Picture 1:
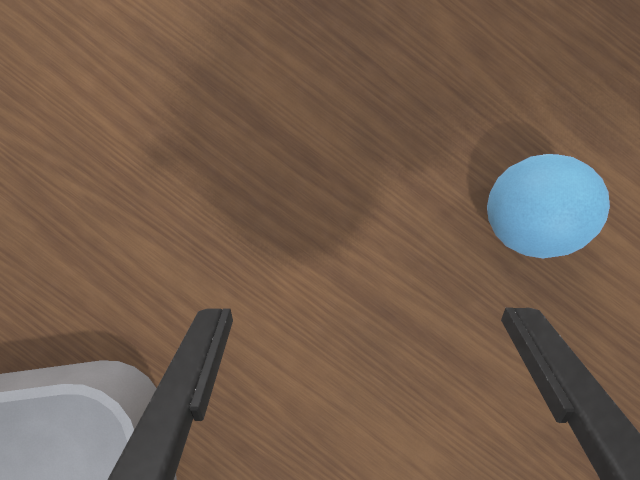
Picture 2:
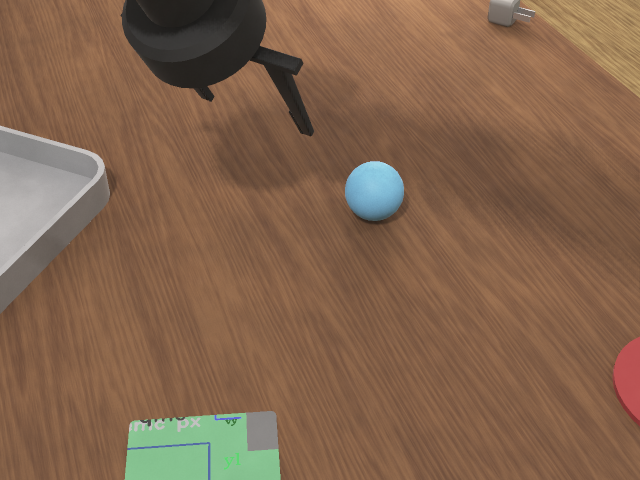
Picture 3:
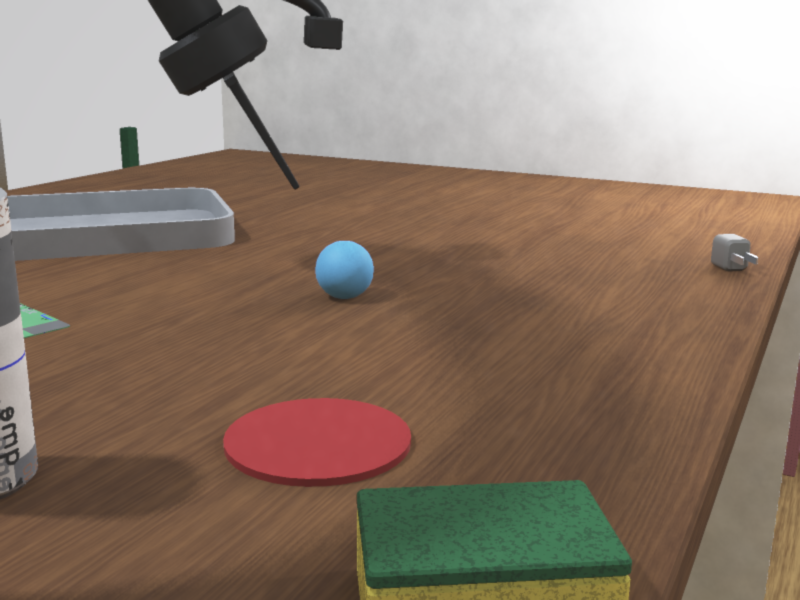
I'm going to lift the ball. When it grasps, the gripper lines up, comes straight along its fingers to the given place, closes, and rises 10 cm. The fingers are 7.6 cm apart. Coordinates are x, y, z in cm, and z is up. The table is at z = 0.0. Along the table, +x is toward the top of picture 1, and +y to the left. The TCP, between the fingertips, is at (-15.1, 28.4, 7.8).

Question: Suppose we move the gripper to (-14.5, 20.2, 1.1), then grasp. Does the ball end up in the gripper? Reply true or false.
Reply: false
